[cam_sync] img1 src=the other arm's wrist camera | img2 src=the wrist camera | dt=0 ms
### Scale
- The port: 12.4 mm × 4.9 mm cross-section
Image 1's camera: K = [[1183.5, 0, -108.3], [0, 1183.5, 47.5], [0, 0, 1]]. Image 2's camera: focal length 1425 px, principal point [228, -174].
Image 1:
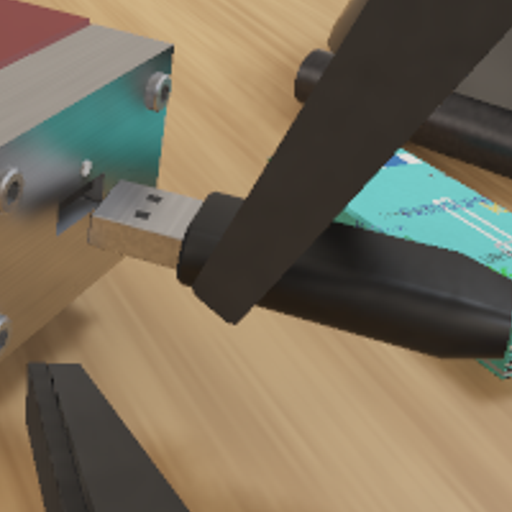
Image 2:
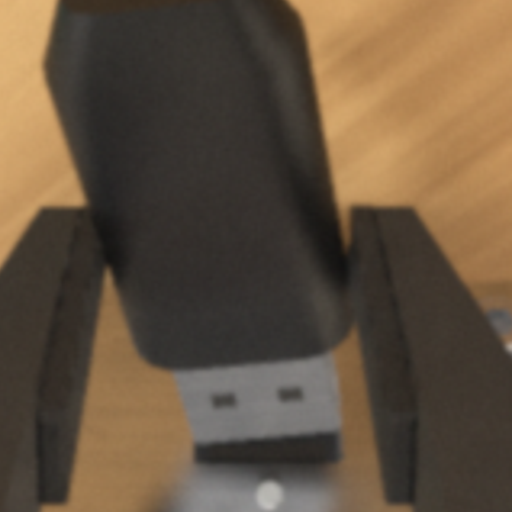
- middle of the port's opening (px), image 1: [80, 203]
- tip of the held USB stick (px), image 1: [103, 211]
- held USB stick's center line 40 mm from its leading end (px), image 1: [434, 299]
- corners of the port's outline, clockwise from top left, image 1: [58, 203], [105, 171], [101, 203], [55, 237]
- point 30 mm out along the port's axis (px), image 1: [305, 282]
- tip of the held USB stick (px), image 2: [267, 413]
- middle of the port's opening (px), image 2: [267, 435]
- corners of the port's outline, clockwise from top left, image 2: [193, 409], [339, 408], [344, 462], [192, 464]
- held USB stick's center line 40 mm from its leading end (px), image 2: [178, 66]
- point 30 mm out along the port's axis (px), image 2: [275, 196]
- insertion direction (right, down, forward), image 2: [0.00, 0.81, 0.58]
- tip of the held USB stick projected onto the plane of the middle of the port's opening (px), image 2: [266, 435]
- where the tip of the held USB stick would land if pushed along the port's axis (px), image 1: [81, 203]
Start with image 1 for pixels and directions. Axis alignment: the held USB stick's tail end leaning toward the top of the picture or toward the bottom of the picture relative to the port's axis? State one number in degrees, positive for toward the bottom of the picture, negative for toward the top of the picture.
-4
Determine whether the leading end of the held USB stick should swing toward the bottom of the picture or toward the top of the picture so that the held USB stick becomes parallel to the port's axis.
up
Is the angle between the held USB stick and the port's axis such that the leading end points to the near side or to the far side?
near side
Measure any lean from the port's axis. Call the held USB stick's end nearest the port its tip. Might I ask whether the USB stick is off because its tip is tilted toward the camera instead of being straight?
Yes
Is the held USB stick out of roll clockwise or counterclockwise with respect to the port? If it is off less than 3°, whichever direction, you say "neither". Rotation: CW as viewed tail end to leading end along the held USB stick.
neither
